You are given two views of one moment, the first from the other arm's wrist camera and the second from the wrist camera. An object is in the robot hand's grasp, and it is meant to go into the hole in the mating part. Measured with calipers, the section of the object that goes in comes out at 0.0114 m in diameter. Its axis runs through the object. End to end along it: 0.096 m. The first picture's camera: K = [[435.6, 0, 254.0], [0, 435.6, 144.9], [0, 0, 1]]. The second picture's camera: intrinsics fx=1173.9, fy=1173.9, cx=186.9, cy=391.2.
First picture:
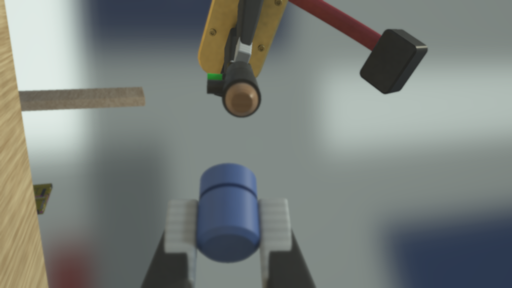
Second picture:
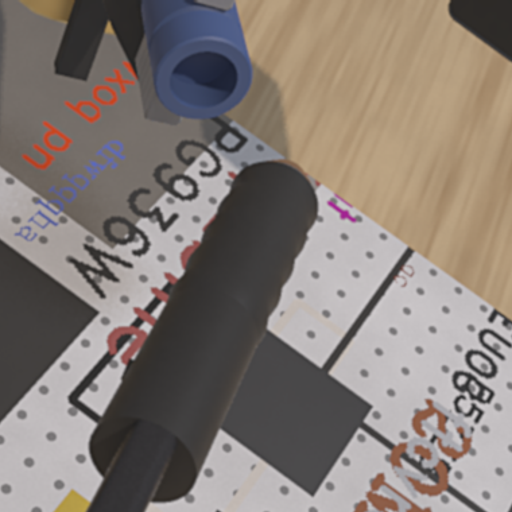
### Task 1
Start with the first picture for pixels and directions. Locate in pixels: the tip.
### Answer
(241, 102)
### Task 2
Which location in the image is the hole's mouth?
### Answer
(228, 181)
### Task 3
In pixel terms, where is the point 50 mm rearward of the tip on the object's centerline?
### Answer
(240, 80)
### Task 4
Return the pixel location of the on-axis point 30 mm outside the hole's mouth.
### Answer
(228, 117)
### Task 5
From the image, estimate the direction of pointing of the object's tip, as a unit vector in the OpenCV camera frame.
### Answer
[0.04, 0.30, -0.95]
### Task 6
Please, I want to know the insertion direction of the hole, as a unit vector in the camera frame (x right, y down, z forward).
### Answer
[0.05, 0.70, -0.71]
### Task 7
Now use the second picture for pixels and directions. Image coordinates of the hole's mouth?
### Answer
(203, 80)
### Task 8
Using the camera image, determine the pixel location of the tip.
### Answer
(284, 179)
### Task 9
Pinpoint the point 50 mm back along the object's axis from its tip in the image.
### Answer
(186, 374)
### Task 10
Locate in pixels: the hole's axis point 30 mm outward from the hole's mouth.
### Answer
(228, 197)
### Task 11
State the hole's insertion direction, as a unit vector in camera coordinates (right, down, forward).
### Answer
[-0.12, -0.78, 0.62]
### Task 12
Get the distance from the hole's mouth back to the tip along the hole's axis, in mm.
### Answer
28.7 mm
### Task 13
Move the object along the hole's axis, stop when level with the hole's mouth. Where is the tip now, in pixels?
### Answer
(256, 68)
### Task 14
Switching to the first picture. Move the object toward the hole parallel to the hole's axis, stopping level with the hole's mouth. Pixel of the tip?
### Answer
(244, 163)
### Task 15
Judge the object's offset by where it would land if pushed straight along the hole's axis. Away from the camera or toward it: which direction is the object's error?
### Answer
Toward the camera.
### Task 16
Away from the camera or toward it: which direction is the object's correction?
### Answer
Away from the camera.
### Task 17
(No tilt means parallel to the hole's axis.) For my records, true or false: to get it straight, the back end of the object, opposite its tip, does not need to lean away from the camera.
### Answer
True
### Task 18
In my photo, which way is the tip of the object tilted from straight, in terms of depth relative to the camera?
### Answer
Toward the camera
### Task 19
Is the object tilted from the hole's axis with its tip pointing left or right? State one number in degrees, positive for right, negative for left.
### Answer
0
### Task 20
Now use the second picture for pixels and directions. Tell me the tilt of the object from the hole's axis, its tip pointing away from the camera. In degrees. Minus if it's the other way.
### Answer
16
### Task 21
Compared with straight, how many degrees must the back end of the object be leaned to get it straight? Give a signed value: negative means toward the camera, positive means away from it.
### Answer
+16°
